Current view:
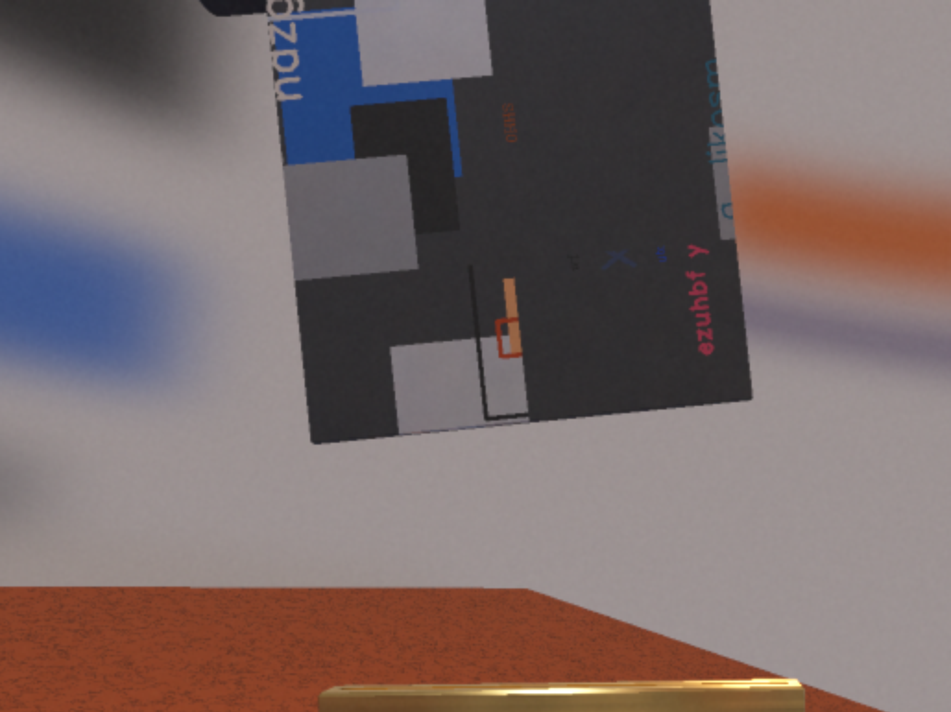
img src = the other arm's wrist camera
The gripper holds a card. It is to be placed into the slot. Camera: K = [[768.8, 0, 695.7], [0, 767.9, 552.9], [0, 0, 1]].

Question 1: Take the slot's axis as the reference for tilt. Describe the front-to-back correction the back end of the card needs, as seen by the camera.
Leaning toward the camera

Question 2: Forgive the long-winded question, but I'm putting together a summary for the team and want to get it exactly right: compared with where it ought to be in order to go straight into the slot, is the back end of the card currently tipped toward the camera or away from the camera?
Away

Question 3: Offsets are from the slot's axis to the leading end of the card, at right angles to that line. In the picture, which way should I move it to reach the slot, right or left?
right

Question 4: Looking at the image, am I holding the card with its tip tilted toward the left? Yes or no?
No

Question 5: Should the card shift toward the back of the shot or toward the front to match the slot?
Toward the front
